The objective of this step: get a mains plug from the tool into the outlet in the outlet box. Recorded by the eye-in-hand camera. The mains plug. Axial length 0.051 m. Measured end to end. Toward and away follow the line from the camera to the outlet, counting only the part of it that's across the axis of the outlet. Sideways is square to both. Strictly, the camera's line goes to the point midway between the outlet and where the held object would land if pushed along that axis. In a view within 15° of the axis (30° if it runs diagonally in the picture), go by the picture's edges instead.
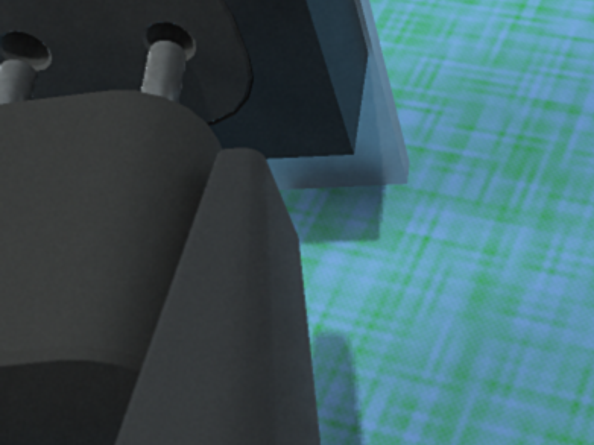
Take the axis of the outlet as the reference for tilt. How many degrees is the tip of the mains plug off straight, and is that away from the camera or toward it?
3°, away from the camera
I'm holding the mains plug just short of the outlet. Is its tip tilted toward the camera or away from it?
Away from the camera.
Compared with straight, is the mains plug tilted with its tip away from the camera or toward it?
It's tilted with its tip away from the camera.
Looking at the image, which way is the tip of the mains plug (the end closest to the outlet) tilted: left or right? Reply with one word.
left
